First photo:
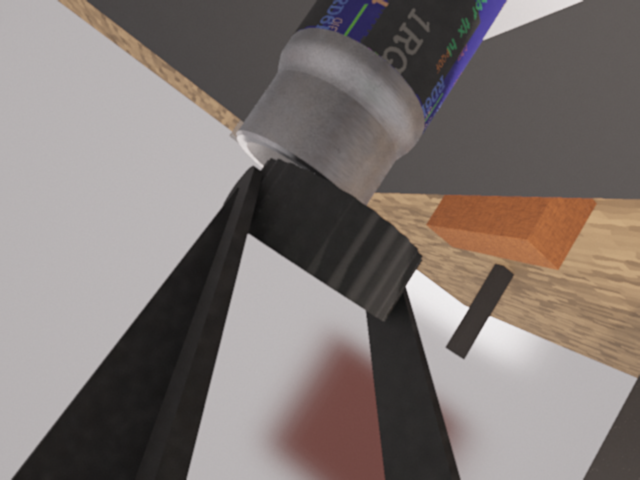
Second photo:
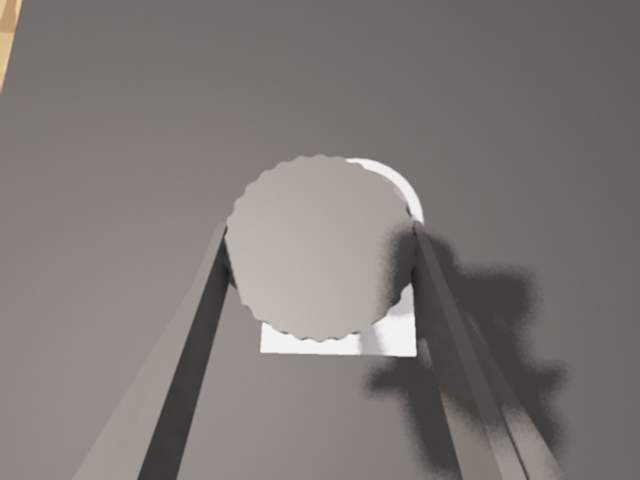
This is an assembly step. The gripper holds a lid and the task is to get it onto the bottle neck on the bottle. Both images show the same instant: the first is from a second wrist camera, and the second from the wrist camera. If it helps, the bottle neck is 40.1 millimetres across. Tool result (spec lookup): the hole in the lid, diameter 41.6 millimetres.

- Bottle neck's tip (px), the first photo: (296, 180)
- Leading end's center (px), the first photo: (342, 213)
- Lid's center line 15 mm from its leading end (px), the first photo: (310, 262)
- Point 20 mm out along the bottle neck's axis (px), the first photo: (256, 240)
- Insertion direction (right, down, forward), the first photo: [0.54, -0.84, 0.08]
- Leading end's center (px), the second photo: (319, 258)
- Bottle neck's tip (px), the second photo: (357, 217)
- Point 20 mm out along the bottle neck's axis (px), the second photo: (365, 189)
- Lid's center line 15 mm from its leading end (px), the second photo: (320, 243)
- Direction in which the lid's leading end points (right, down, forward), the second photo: [-0.01, 0.29, 0.96]
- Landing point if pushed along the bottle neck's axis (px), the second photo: (319, 260)
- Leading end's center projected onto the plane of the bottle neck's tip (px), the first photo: (347, 206)
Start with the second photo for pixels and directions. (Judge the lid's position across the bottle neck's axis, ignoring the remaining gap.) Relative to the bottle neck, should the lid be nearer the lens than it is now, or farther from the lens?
Farther
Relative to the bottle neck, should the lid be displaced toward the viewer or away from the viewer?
Away from the viewer
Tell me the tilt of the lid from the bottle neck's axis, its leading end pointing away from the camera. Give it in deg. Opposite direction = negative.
-1
